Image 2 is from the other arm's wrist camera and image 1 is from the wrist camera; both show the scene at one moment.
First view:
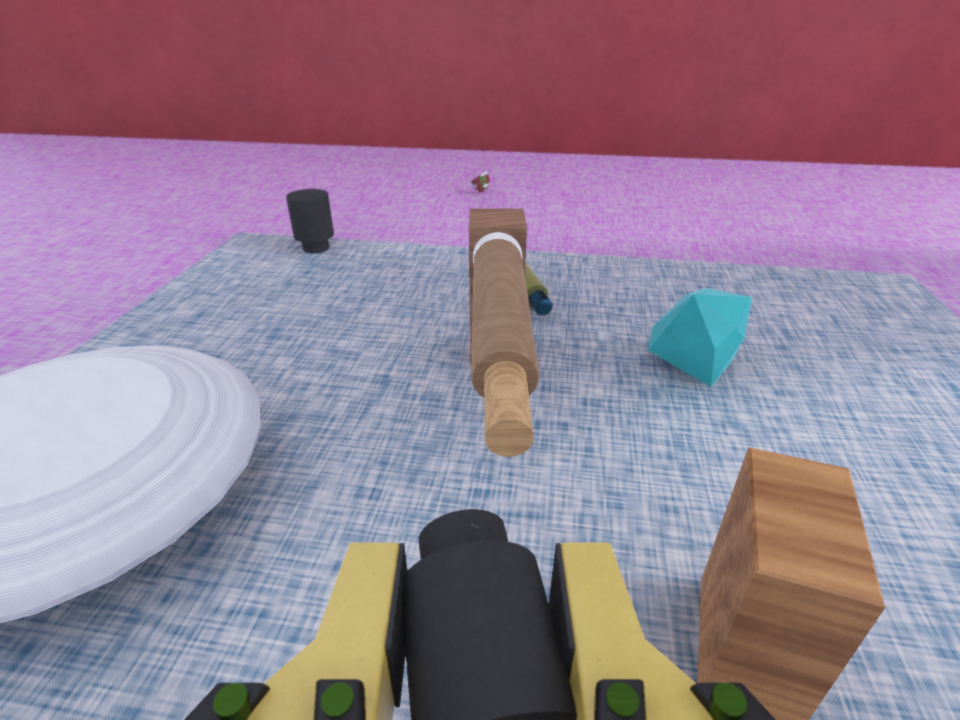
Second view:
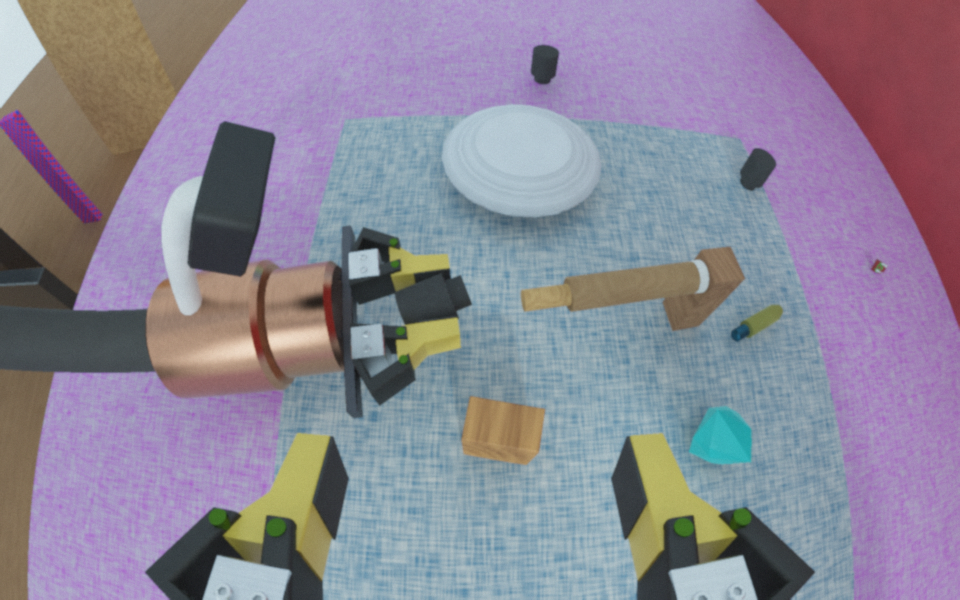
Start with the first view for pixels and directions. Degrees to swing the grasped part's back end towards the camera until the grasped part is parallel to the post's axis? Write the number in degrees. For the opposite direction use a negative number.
+10

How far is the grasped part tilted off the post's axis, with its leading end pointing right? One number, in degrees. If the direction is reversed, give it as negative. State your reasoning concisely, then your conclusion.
Leading end at (461, 533)
30 mm back along its center line: (490, 694)
If it were straight, that would be at (456, 684)
The difference has a component of 32.7 px right
At about 6.12 px/mm, that's 32.7 / 6.12 = 5.3 mm
Its back end leans asin(5.3 / 30) = 10° that way, so its leading end points left
Answer: -10

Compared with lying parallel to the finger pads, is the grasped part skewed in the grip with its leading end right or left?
Left
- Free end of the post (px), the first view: (509, 439)
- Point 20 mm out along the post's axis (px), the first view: (513, 500)
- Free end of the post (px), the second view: (523, 300)
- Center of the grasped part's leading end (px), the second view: (466, 289)
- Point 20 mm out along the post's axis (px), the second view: (486, 305)
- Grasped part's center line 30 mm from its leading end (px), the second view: (415, 309)
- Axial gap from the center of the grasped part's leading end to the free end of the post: 29.2 mm
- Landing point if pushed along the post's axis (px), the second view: (519, 282)
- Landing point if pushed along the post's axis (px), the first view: (464, 437)

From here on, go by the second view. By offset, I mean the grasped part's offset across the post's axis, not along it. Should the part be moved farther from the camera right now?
No
